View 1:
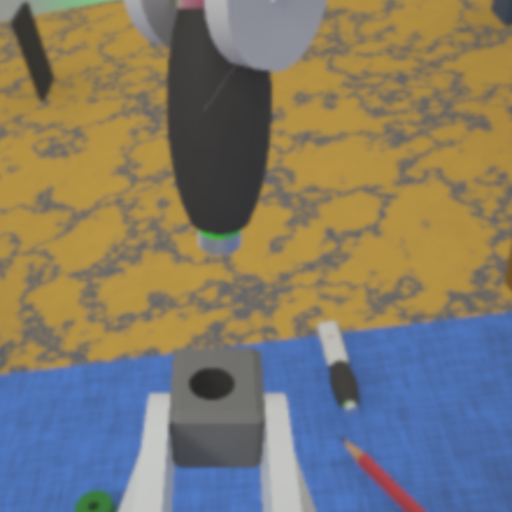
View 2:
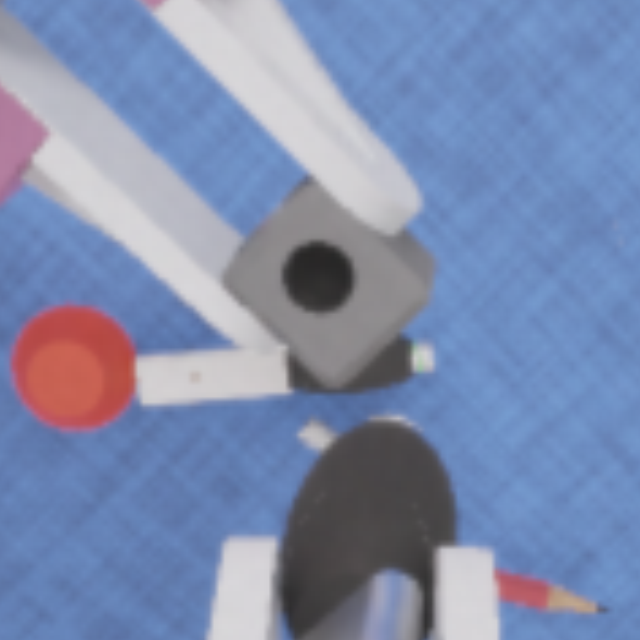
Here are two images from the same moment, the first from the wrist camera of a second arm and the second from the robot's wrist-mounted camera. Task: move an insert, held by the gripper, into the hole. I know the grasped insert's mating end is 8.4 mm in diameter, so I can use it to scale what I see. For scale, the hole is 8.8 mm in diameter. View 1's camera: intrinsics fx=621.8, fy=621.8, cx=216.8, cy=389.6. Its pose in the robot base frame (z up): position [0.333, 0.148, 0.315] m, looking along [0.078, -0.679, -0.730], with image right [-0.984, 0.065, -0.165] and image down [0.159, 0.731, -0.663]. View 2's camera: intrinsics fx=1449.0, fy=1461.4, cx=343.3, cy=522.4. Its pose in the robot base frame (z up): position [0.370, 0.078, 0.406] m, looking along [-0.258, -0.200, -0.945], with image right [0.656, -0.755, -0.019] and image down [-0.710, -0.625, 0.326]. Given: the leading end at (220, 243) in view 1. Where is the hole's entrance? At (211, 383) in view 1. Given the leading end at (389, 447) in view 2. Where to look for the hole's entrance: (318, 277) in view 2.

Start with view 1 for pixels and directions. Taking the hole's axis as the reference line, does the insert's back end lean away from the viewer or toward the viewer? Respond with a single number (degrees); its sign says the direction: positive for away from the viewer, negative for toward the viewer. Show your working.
Leading end at (220, 243)
30 mm back along its center line: (219, 78)
If it were straight, that would be at (220, 79)
The difference has a component of 0.6 px away from the viewer
At about 2.39 px/mm, that's 0.6 / 2.39 = 0.3 mm
Its back end leans asin(0.3 / 30) = 1° that way, so its leading end points toward the viewer
Answer: +1
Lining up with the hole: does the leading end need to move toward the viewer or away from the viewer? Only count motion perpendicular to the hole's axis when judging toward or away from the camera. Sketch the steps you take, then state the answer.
View 1: leading end at (220, 243), hole at (211, 383)
View 2: leading end at (389, 447), hole at (318, 277)
Let g be the gap along the axis, d the offset away from view 1's camera, and s the offset to the right in view 1
s ≈ 1.7 mm
In view 1 it looks 26.9 mm out along the axis: 0.7 g + 0.72 d - 0.01 s = 26.9
In view 2 it looks 15.0 mm across the axis (right is positive): 0.94 d - 0.35 s = 15.0
Solving: g = 21.4 mm, d = 16.6 mm
Answer: toward
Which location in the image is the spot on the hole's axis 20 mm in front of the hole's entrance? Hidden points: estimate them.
(210, 303)
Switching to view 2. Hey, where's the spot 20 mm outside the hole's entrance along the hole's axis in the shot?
(295, 331)
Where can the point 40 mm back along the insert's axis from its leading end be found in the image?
(354, 628)
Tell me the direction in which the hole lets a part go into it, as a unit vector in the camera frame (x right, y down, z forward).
[0.12, -0.45, 0.89]
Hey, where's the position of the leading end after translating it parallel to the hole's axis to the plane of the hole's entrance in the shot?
(404, 378)
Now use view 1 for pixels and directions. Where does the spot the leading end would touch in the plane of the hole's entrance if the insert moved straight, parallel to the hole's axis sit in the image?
(219, 328)
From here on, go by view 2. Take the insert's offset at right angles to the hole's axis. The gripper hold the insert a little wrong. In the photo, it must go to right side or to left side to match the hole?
Left side
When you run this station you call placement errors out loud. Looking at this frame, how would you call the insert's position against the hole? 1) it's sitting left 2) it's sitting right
2
